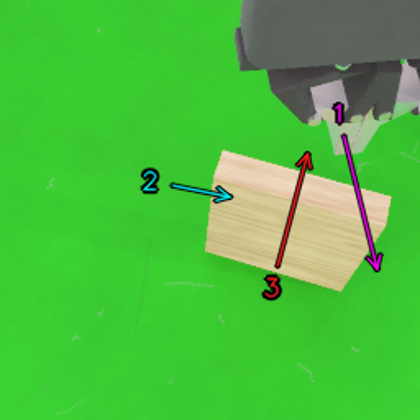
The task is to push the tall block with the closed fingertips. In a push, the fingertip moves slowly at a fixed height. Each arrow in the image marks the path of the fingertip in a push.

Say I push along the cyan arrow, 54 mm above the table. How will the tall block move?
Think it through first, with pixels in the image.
The push goes from (172, 185) to (229, 196).
In the image, it goes mostly right.
The center of mass is at (287, 227). Projected to the push's height, it's at (293, 209).
The push's line passes through the center of mass.
Pushing right, through the center of mass, slides it with almost no turn.
Answer: It slides along with almost no turn.
